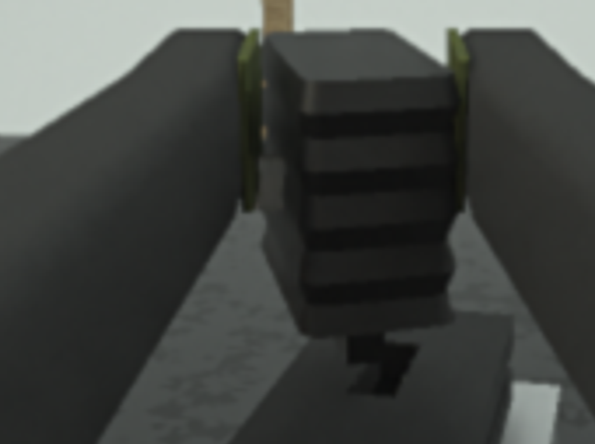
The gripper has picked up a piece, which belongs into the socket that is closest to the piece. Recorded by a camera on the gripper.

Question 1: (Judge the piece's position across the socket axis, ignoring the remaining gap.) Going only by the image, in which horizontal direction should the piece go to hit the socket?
Rightward
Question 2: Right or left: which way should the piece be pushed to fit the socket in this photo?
It should be pushed to the right.
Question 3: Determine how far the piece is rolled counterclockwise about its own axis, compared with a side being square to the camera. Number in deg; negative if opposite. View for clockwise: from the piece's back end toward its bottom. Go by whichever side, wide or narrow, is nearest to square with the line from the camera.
14
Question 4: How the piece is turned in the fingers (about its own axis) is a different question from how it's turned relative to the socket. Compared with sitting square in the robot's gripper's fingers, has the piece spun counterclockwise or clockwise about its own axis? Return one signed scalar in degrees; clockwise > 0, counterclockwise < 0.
-14
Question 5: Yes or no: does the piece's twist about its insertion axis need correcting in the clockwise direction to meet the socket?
Yes
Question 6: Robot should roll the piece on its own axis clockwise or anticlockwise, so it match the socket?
clockwise
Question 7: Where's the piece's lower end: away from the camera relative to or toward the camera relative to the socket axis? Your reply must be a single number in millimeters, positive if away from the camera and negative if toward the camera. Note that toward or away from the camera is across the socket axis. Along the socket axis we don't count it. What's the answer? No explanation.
1.7
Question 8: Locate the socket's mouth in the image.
[386, 367]
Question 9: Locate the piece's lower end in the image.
[349, 336]
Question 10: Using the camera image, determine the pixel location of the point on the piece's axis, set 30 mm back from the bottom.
[351, 88]
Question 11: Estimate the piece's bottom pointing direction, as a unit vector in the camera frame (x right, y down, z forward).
[-0.01, 0.97, 0.24]
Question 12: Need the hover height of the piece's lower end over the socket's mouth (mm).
3.1 mm
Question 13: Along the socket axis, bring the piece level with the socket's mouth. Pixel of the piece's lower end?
[349, 361]
